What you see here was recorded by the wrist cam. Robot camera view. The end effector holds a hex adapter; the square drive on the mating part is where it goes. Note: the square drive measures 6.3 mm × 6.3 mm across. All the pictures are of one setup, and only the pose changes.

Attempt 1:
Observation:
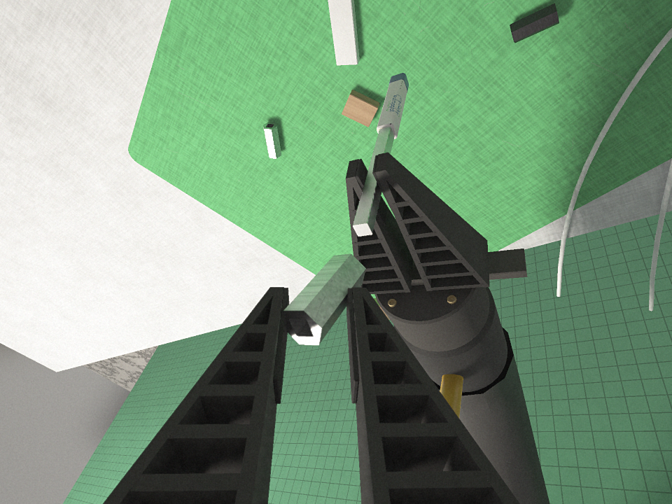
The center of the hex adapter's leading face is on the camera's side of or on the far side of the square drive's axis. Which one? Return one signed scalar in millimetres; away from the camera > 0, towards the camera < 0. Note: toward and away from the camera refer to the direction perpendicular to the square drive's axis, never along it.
0.0
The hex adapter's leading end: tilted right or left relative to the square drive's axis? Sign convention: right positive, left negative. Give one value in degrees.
16

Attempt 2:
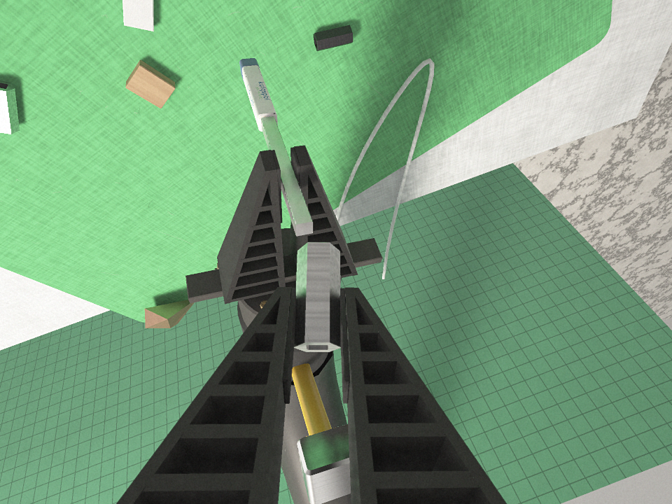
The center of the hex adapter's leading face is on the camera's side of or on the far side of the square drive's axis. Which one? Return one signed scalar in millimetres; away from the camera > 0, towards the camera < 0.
0.6
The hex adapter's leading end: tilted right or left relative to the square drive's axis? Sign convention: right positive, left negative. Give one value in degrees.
18

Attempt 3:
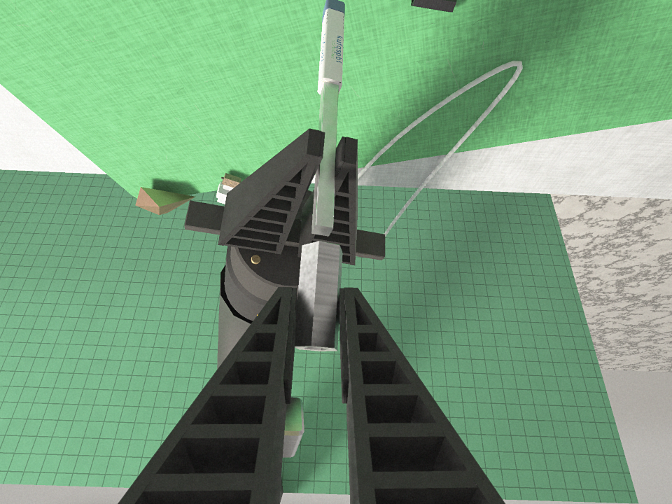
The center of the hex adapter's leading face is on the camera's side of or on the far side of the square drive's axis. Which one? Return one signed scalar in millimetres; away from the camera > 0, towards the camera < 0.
2.2
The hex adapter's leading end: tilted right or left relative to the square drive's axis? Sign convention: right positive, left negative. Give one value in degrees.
1

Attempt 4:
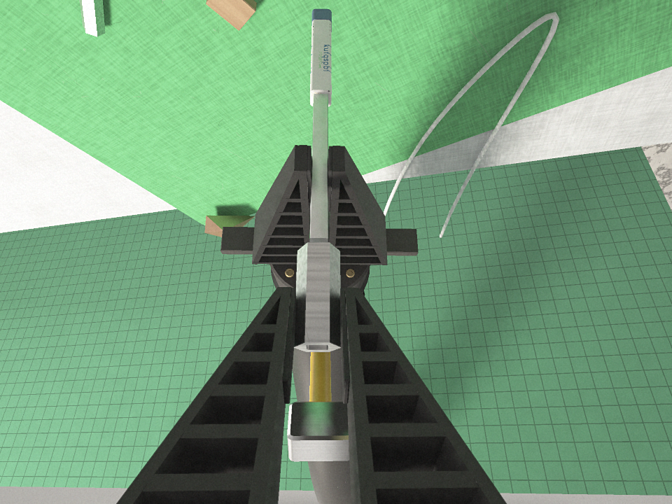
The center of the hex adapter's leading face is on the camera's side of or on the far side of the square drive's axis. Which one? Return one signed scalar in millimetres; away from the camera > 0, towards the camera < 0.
0.0
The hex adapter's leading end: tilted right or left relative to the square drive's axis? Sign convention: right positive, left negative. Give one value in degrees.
0
